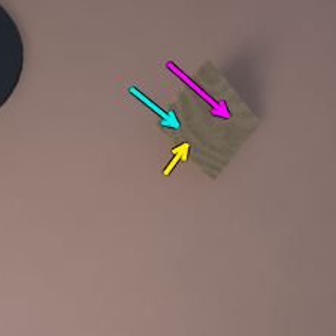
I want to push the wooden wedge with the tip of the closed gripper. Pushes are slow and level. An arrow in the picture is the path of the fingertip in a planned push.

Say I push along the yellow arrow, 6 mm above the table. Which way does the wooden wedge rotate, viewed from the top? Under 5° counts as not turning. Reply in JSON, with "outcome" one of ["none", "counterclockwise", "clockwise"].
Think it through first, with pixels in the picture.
The push goes from [165, 173] to [186, 145].
In the picture, it goes mostly up.
The center of mass is at [201, 118].
The push's line passes through the center of mass.
Pushing up, through the center of mass, slides it with almost no turn.
Answer: {"outcome": "none"}
